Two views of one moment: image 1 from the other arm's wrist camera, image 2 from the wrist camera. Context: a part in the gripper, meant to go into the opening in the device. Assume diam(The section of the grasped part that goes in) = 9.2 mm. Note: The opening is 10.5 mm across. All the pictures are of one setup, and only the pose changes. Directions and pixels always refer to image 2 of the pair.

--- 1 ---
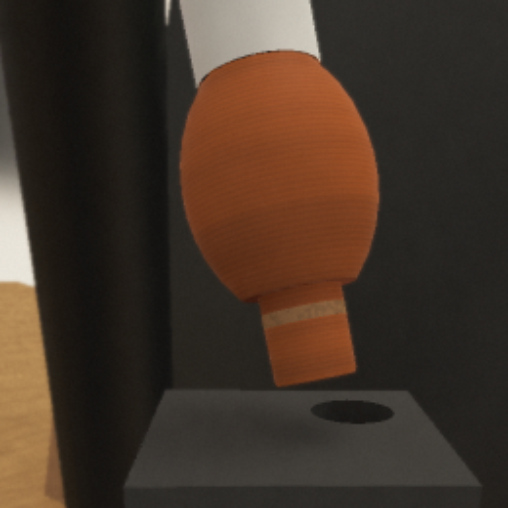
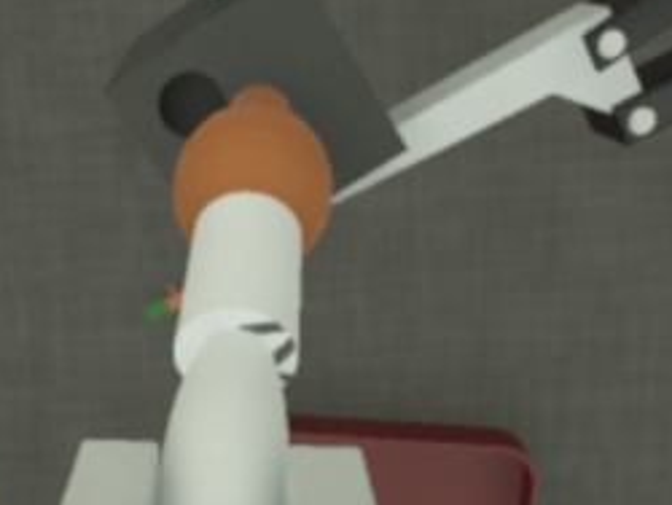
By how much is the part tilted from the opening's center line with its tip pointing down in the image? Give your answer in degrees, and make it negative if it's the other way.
-17
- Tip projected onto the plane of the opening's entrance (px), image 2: x=259, y=104
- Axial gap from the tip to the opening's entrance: 6.3 mm

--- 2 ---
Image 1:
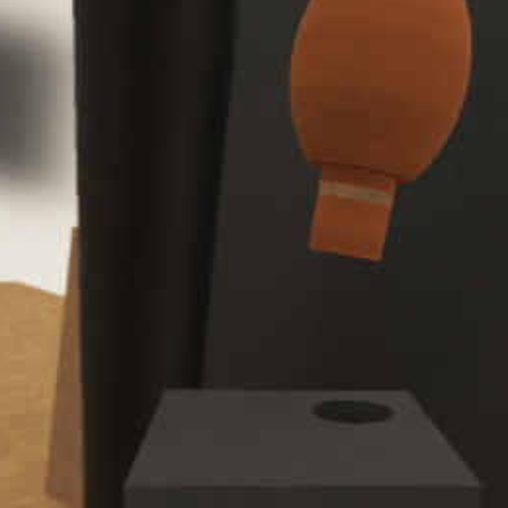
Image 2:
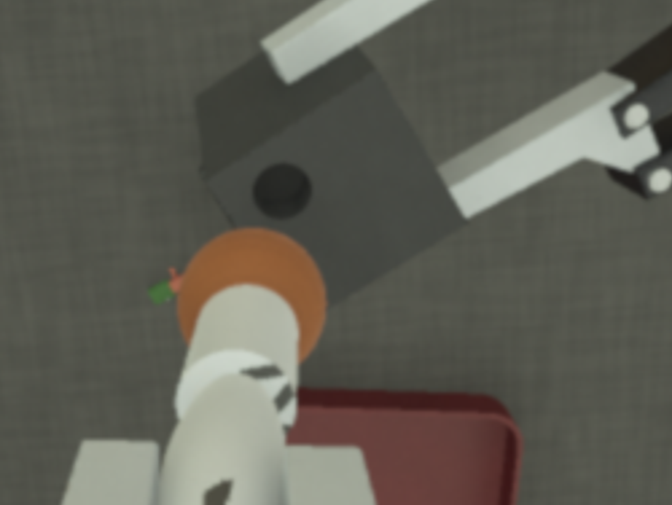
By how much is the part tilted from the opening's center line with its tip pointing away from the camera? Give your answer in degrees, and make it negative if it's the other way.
+8
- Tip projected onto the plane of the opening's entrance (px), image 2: x=249, y=218
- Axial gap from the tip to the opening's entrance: 18.4 mm
